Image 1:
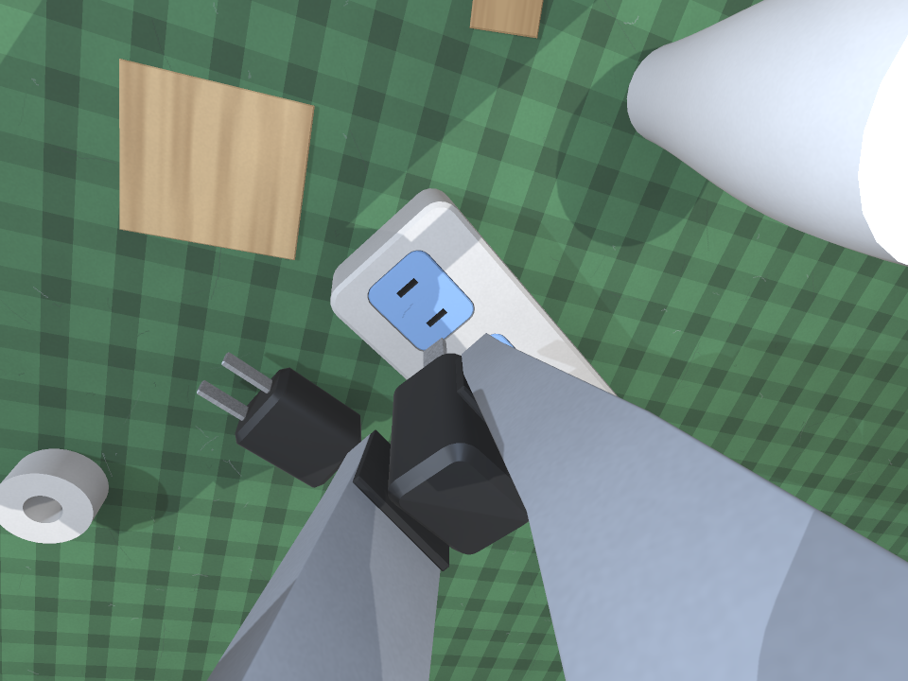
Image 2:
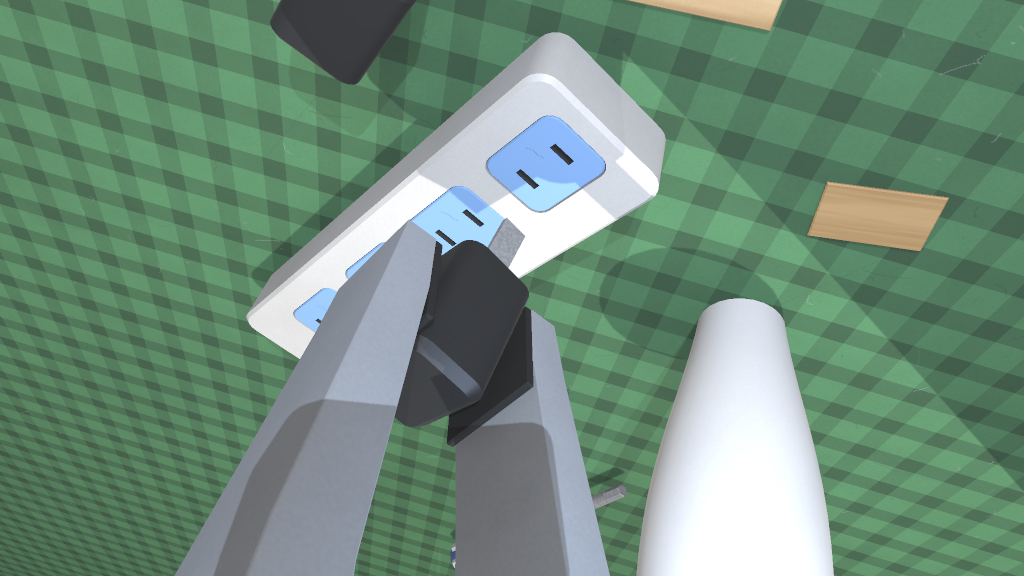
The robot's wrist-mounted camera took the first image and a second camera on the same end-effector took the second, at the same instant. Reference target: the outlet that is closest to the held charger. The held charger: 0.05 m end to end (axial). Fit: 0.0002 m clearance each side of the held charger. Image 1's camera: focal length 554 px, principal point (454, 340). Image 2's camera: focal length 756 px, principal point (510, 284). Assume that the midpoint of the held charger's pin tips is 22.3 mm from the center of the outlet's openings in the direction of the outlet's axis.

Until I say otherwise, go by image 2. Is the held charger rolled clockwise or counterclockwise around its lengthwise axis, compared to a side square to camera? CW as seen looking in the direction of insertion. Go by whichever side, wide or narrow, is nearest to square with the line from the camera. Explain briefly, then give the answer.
Across its tip, its midline runs from (488, 229) to (506, 247)
Square to the camera, that would run from (485, 232) to (508, 245)
So it's rolled about 20° clockwise
So: clockwise
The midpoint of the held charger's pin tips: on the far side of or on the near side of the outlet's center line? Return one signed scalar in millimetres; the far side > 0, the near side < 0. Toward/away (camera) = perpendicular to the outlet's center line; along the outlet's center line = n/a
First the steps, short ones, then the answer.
Image 2: tip at (497, 238), outlet at (544, 167)
Image 1: tip at (450, 361), outlet at (422, 303)
Let g be the gap along the axis, d the offset away from image 2's camera, and s the offset to the right in image 2
s ≈ -5.3 mm
In image 2 it looks 19.6 mm out along the axis: 0.63 g + 0.77 d + 0.02 s = 19.6
In image 1 it looks 2.9 mm across the axis (right is positive): 0.82 d + 0.57 s = 2.9
Solving: g = 22.5 mm, d = 7.2 mm
So: 7.2
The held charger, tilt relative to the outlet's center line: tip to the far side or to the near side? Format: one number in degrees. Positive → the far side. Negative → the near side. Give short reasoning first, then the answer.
Tip at (497, 238)
30 mm back along its center line: (449, 322)
If it were straight, that would be at (463, 333)
The difference has a component of 5.1 px to the near side
At about 2.85 px/mm, that's 5.1 / 2.85 = 1.8 mm
Its back end leans asin(1.8 / 30) = 3° that way, so its tip points to the far side
So: 3
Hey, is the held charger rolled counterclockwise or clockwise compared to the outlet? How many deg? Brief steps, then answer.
Across its tip, its midline runs from (488, 229) to (506, 247)
Matched to the outlet, that would run from (488, 229) to (506, 247)
So it's rolled about 0°
So: 0 degrees
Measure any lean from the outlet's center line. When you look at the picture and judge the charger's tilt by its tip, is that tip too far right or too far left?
The tip is too far right.
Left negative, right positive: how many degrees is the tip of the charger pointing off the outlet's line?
7°
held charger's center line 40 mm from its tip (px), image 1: (461, 472)
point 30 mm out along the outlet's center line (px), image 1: (435, 349)
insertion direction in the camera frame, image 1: [-0.16, -0.43, 0.89]
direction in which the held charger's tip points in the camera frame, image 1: [-0.06, -0.51, 0.86]
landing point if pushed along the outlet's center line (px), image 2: (517, 180)
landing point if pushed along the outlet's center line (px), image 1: (439, 326)
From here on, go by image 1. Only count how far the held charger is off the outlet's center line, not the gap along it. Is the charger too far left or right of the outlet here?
right
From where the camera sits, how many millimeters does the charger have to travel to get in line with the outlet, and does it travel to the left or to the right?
2.7 mm, to the left
